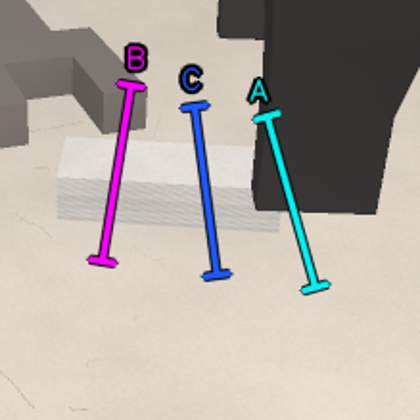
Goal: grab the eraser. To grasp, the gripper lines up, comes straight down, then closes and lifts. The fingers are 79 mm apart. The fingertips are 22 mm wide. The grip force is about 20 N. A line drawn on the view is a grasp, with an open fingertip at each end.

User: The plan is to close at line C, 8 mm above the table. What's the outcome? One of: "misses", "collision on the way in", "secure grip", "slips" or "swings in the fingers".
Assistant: secure grip
